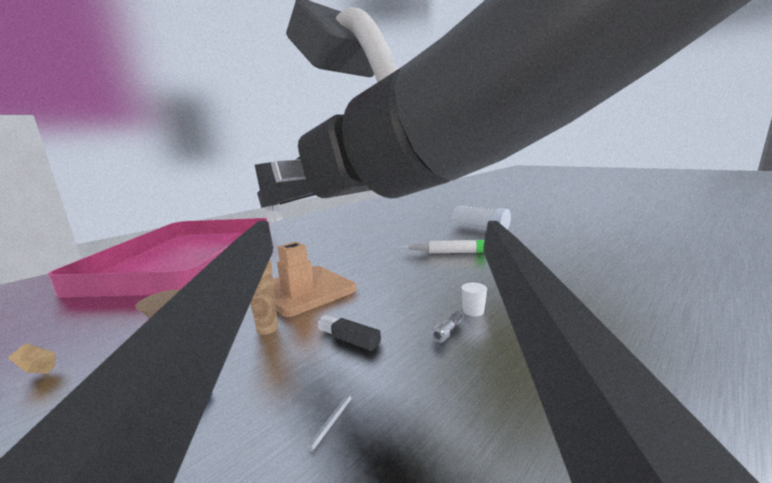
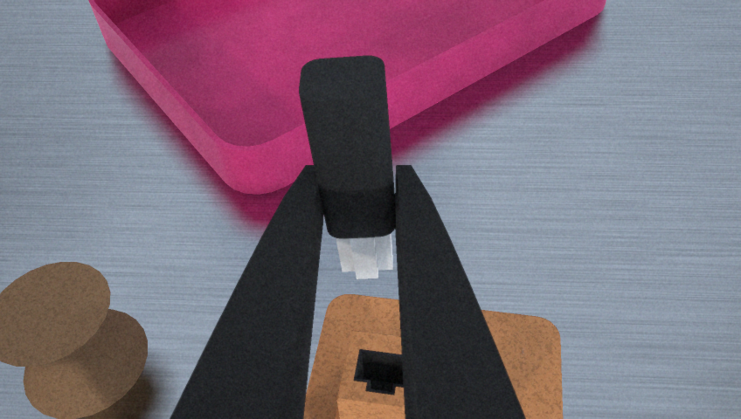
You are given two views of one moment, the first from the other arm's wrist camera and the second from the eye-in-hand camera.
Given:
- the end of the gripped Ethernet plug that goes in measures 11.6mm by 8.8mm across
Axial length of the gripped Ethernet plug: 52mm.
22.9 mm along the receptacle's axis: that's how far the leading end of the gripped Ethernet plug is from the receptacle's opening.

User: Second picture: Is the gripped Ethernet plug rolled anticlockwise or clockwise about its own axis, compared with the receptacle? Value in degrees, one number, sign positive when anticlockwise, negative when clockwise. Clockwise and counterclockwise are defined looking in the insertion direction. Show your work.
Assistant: Across its lower end, its midline runs from (342, 261) to (392, 258)
Matched to the receptacle, that would run from (343, 257) to (392, 261)
So it's rolled about 9° anticlockwise
Final answer: 9
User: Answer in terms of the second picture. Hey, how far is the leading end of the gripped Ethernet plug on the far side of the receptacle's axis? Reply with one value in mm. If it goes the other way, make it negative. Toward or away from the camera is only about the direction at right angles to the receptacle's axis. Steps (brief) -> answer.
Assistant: The second picture: lower end at (367, 259), receptacle at (383, 368)
The first picture: lower end at (275, 220), receptacle at (291, 245)
Let g be the gap along the axis, d the offset away from the second picture's camera, and s the offset to the right in the second picture
s ≈ -2.5 mm
In the second picture it looks 24.5 mm out along the axis: 0.45 g + 0.89 d + 0.02 s = 24.5
In the first picture it looks 25.2 mm out along the axis: 0.96 g + 0.23 d + 0.16 s = 25.2
Solving: g = 22.8 mm, d = 16.0 mm
Final answer: 16.0
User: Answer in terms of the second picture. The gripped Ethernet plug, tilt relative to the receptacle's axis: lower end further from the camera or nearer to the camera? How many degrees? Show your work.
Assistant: If it were straight, the gripped Ethernet plug would be seen about 36° from end-on
It's seen about 37° from end-on
Its back end leans 37 - 36 = 1° further from the camera, so its lower end points nearer to the camera
Final answer: 1 degree nearer
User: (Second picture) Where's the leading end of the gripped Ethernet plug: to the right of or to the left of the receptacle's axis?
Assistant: Left
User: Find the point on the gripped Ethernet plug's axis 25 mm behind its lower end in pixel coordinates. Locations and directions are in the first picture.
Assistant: (269, 193)
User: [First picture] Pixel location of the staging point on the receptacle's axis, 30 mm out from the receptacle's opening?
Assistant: (287, 213)
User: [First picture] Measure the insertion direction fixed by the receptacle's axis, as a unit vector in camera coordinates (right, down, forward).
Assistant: [0.05, 0.95, 0.30]
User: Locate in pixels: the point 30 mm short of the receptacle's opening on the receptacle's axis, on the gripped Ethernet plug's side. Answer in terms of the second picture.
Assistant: (381, 300)
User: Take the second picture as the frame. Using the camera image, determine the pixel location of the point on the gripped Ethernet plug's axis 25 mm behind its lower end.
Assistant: (357, 185)
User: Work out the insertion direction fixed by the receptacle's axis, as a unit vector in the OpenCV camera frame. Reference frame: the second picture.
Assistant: [0.03, 0.65, 0.76]
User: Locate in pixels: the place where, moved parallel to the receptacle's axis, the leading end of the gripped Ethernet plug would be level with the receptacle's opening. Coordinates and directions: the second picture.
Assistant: (370, 312)
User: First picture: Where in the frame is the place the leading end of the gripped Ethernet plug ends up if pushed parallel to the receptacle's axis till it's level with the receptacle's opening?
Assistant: (278, 243)
